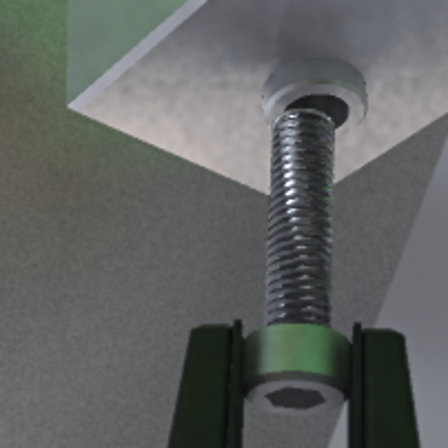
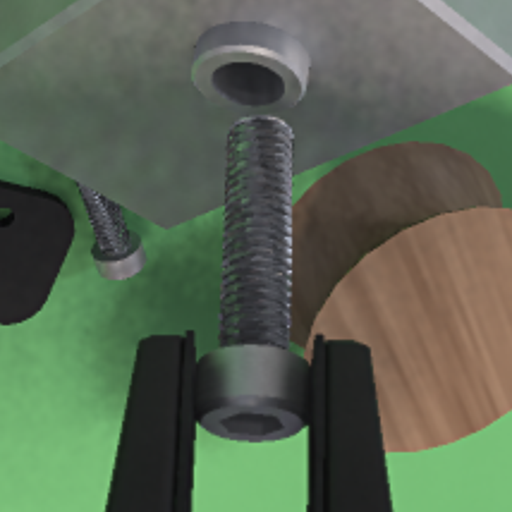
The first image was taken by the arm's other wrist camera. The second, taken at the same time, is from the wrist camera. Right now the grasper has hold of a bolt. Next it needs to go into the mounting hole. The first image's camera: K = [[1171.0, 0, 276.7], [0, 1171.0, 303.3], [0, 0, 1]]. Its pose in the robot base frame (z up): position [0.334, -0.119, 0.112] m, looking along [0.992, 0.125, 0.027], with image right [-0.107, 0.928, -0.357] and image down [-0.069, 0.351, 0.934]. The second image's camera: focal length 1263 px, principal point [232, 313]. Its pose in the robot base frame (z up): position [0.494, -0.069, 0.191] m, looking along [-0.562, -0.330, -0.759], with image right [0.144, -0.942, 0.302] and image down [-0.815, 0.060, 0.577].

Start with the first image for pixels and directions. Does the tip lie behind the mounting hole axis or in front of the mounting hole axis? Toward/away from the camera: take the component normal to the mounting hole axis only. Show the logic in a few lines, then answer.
The first image: tip at [303, 125], mounting hole at [316, 114]
The second image: tip at [260, 132], mounting hole at [248, 84]
Let g be the gap along the axis, d the offset away from the first image's camera, and s the offset to the right in the first image
s ≈ -1.3 mm
In the first image it looks 0.8 mm out along the axis: 0.81 g + 0.59 d = 0.8
In the second image it looks 4.0 mm out along the axis: 0.82 g - 0.56 d + 0.09 s = 4.0
Solving: g = 3.1 mm, d = -2.9 mm
Final answer: In front

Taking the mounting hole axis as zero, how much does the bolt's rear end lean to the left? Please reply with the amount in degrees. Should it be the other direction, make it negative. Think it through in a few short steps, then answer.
Tip at [303, 125]
20 mm back along its center line: [298, 317]
If it were straight, that would be at [322, 314]
The difference has a component of 24.5 px to the left
At about 11.59 px/mm, that's 24.5 / 11.59 = 2.1 mm
Its rear end leans asin(2.1 / 20) = 6° that way, so its tip points to the right
Final answer: 6
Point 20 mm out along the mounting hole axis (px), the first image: [335, 296]
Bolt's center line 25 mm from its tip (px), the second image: [252, 394]
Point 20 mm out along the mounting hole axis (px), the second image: [215, 288]
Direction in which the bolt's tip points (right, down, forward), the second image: [0.03, -0.90, 0.44]
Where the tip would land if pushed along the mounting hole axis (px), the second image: [264, 103]
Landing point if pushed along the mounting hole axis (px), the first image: [300, 98]

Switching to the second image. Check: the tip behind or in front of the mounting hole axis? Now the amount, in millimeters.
Behind, 2.6 mm

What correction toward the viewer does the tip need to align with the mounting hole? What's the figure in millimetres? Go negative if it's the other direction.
2.6
